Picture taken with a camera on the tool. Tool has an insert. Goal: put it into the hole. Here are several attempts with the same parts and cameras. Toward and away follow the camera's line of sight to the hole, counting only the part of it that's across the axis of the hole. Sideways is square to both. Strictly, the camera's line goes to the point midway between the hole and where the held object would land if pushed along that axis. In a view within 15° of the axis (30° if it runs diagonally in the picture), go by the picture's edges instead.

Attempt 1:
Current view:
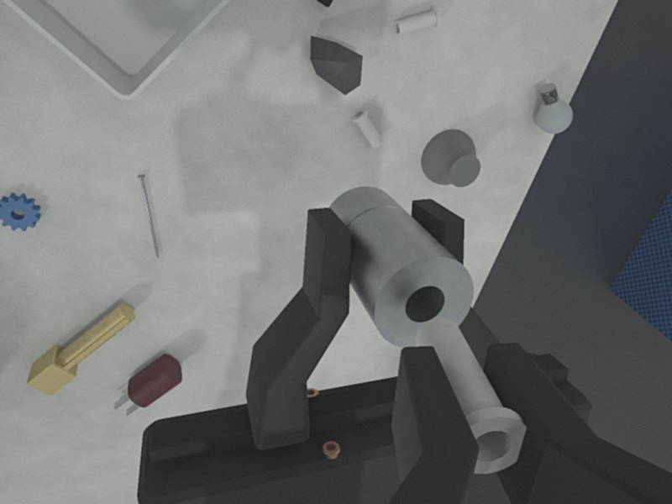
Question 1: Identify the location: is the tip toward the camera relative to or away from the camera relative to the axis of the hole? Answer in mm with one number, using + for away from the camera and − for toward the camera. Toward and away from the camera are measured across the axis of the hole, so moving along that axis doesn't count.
1.3
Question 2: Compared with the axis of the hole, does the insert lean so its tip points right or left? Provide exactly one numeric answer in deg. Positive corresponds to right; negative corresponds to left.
7
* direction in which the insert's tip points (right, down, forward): [-0.11, -0.45, 0.89]

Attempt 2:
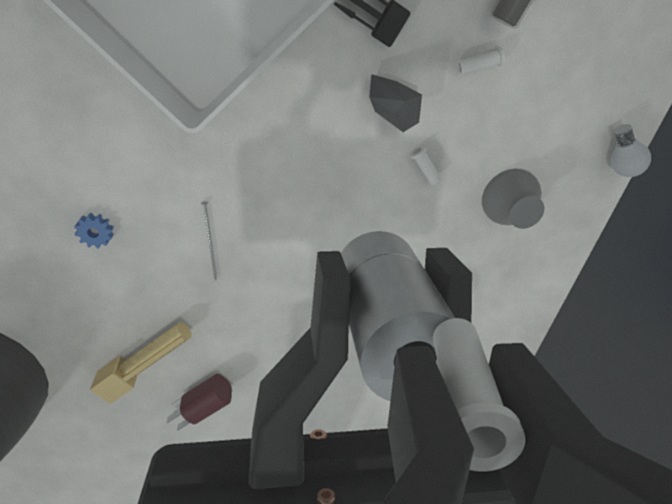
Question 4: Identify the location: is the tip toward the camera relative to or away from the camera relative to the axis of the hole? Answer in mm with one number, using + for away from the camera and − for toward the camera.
-1.5
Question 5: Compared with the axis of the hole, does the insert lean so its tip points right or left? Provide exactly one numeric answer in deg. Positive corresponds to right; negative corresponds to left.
9
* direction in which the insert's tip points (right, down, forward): [0.06, -0.42, 0.91]

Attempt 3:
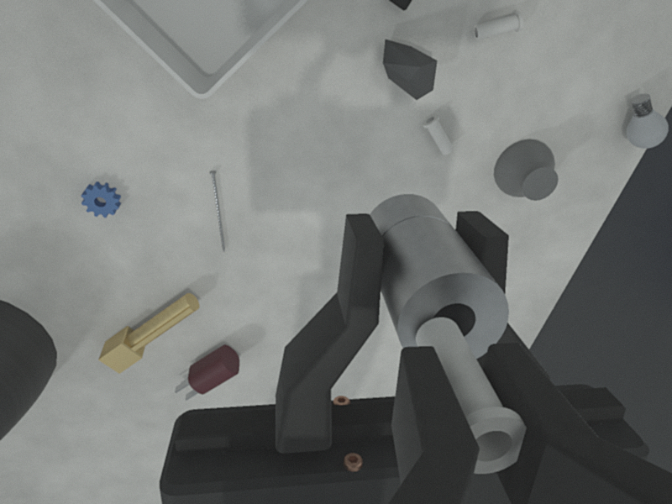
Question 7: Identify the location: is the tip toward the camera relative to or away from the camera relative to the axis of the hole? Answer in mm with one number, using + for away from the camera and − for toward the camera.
0.5
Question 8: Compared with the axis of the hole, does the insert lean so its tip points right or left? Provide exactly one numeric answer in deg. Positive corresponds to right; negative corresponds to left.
0
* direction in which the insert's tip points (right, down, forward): [-0.11, -0.45, 0.89]

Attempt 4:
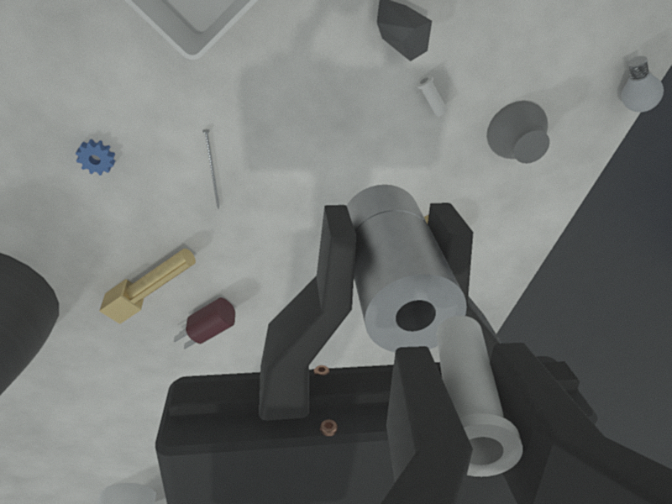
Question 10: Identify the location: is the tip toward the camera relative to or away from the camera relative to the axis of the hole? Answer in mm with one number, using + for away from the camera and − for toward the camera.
-1.8
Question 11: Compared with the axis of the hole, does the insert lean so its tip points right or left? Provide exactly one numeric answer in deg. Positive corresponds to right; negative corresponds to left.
9
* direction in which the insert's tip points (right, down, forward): [0.08, -0.50, 0.86]

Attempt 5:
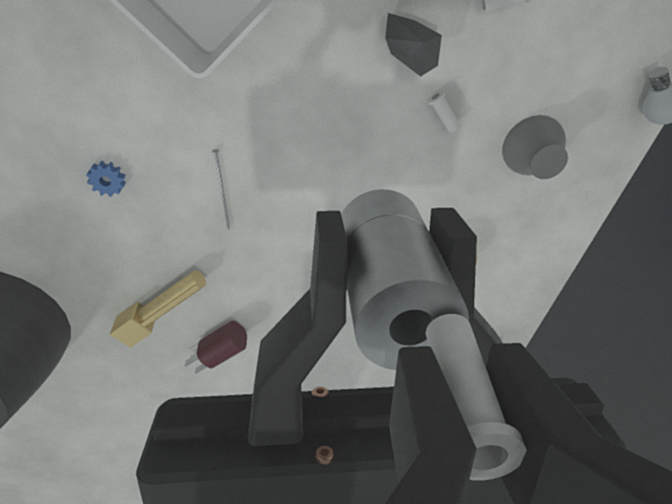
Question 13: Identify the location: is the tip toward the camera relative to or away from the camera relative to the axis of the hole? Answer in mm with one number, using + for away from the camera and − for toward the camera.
2.9
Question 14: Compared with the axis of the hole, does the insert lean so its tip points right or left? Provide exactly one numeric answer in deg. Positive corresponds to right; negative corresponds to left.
4
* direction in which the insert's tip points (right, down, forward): [-0.03, -0.57, 0.82]

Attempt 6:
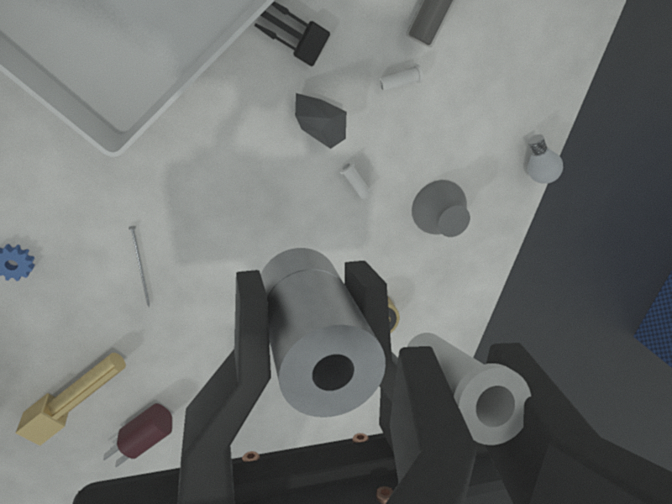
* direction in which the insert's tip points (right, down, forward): [-0.20, -0.09, 0.98]

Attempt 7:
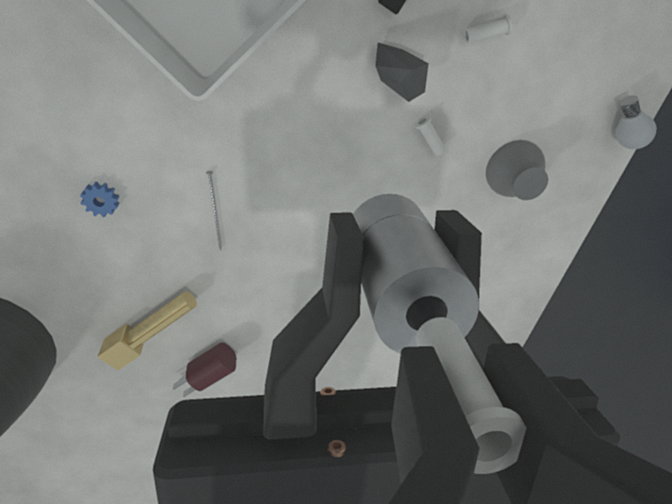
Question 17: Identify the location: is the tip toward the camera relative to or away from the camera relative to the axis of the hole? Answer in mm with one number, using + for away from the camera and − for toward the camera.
0.0
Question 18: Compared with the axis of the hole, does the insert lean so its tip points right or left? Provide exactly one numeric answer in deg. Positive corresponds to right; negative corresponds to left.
0
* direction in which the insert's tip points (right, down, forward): [-0.11, -0.45, 0.89]

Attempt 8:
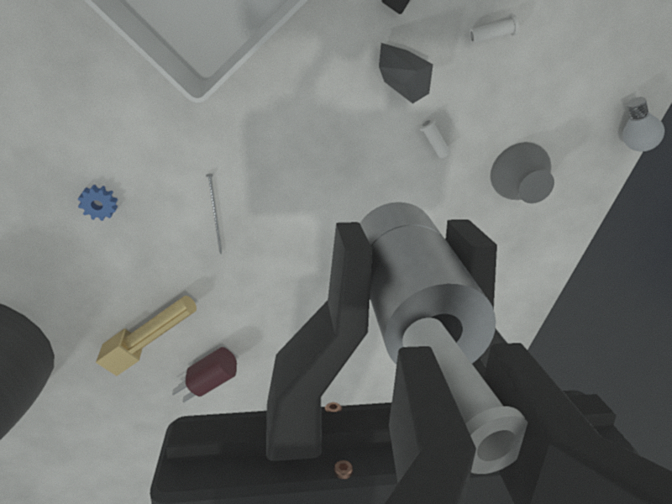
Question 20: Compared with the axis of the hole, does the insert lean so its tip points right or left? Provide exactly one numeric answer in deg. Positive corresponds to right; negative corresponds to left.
-7
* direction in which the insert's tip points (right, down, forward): [-0.25, -0.45, 0.86]
